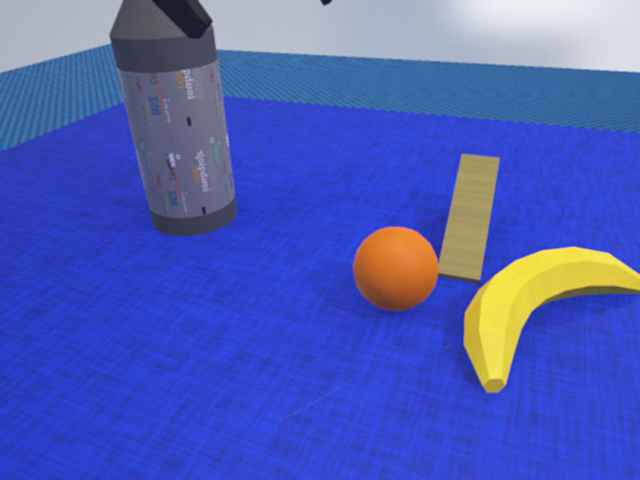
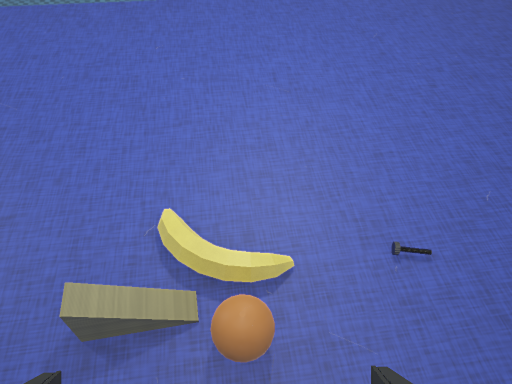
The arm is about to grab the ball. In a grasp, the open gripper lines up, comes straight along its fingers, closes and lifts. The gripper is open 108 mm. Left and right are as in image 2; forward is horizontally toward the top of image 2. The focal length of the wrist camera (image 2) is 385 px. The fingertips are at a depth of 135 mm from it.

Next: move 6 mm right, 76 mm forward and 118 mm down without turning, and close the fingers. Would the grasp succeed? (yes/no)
yes

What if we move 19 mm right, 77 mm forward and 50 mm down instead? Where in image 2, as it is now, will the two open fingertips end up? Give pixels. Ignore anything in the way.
(170, 266) and (356, 264)

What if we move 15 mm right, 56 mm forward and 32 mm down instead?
(152, 285) and (363, 283)

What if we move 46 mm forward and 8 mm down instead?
(103, 279) and (346, 276)
